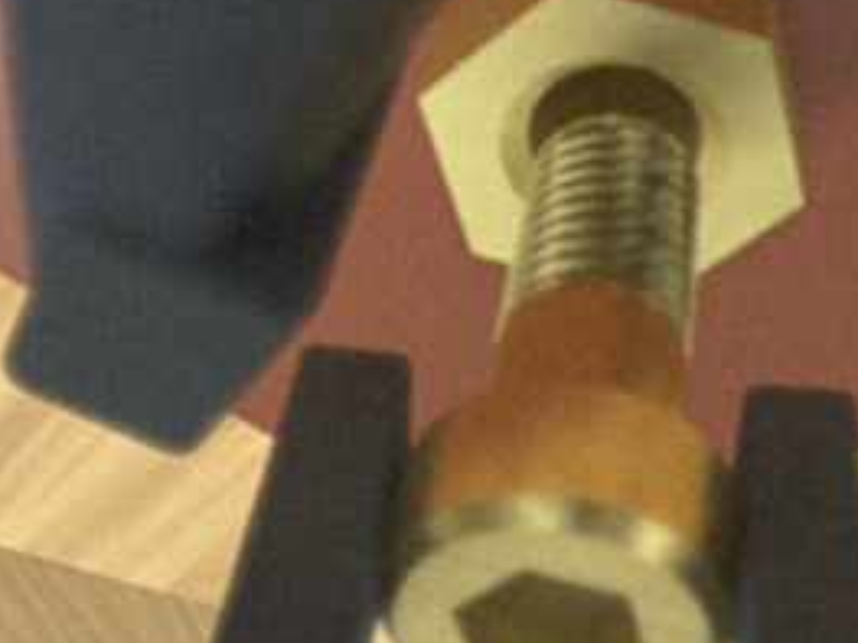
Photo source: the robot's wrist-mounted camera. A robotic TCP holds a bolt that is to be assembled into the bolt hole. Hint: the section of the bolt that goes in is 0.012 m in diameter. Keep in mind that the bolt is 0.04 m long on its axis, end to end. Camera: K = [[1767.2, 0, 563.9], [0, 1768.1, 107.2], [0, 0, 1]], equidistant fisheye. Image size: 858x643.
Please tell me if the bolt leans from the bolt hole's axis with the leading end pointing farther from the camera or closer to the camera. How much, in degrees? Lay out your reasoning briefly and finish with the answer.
If it were straight, the bolt would be seen about 38° from end-on
It's seen about 36° from end-on
Its tail end leans 38 - 36 = 2° closer to the camera, so its leading end points farther from the camera
Answer: farther, 2°
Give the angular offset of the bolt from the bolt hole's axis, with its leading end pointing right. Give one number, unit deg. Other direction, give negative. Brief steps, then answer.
Leading end at [616, 184]
30 mm back along its center line: [571, 496]
If it were straight, that would be at [592, 513]
The difference has a component of 21.7 px left
At about 18.04 px/mm, that's 21.7 / 18.04 = 1.2 mm
Its tail end leans asin(1.2 / 30) = 2° that way, so its leading end points right
Answer: 2
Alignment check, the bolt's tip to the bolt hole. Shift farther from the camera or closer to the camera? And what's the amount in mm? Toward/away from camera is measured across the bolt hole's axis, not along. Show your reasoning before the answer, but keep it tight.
Leading end at [616, 184], bolt hole at [613, 152]
Gap along the axis ≈ 4.7 mm
Pushed straight in, it lands at [619, 143]
Its miss has a component of 9.4 px closer to the camera
Scale that way ≈ 11.32 px/mm
Offset = 9.4 / 11.32 = 0.8 mm
Answer: farther, 0.8 mm
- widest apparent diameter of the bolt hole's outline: 178 px
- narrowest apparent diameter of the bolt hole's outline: 142 px
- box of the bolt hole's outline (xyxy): [525, 78, 703, 221]
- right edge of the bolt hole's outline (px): [702, 158]
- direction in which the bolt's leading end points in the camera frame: [0.10, -0.54, 0.83]
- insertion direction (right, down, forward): [0.07, -0.58, 0.81]
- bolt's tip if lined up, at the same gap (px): [610, 193]
